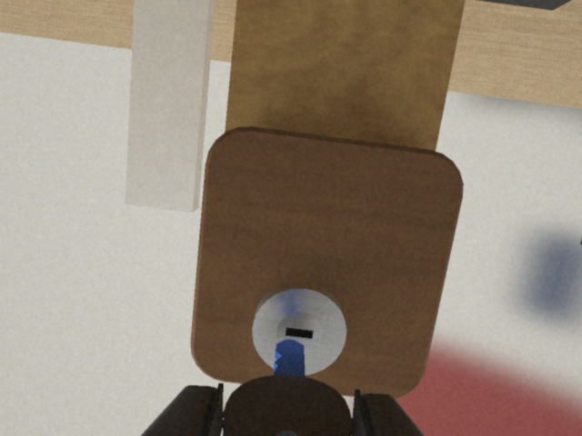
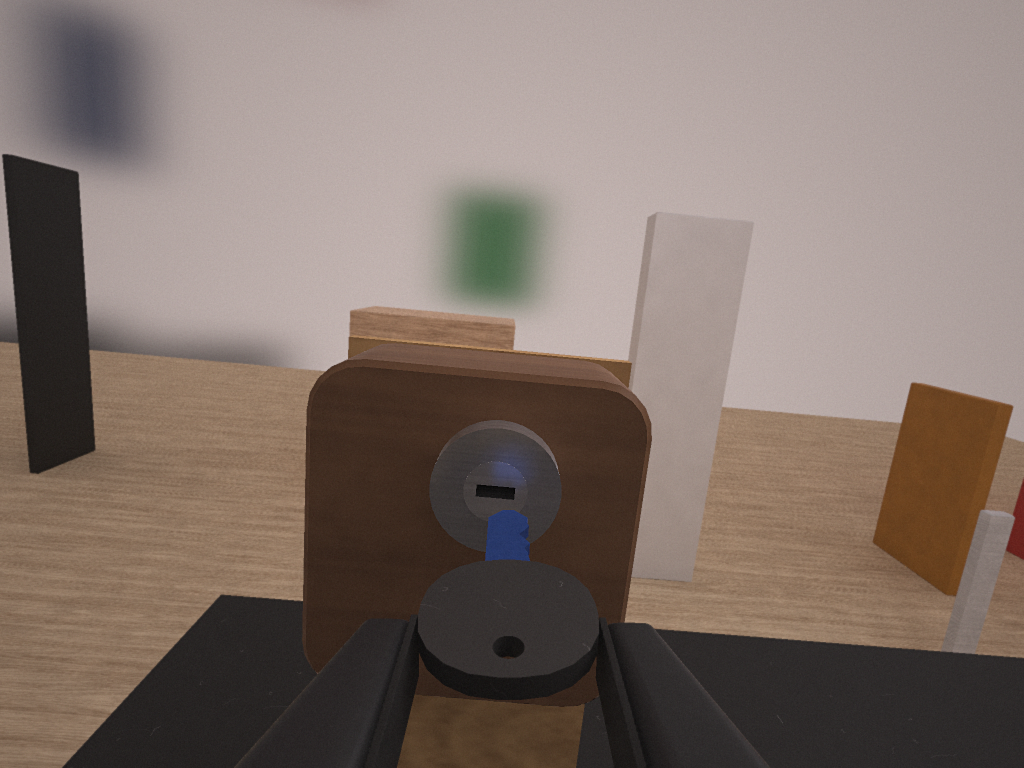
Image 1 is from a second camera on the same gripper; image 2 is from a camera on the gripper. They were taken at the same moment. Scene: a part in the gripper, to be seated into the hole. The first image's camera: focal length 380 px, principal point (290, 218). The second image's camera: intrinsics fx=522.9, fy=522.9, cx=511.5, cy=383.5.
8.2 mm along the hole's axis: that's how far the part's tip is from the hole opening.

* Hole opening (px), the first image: (299, 333)
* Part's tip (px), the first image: (289, 343)
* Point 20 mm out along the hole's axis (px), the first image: (300, 373)
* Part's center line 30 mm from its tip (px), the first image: (287, 416)
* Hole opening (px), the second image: (495, 492)
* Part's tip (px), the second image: (508, 515)
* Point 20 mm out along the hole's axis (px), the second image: (491, 537)
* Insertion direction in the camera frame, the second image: [0.00, -0.19, 0.98]
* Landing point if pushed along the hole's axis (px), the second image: (508, 498)
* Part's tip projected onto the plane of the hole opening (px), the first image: (289, 328)

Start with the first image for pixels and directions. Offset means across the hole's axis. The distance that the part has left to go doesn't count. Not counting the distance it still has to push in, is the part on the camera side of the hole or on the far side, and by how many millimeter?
On the camera side, 1.5 mm.

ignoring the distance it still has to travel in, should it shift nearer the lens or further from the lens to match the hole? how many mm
further from the lens, 1.5 mm

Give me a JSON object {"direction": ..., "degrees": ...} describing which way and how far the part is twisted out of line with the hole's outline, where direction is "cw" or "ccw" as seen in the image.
{"direction": "ccw", "degrees": 4}

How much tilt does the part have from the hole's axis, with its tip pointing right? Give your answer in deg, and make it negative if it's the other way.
0

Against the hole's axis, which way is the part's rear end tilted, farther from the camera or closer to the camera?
Closer

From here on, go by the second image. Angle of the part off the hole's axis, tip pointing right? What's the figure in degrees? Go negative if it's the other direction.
-1

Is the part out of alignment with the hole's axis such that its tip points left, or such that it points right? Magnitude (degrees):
Left, 1°
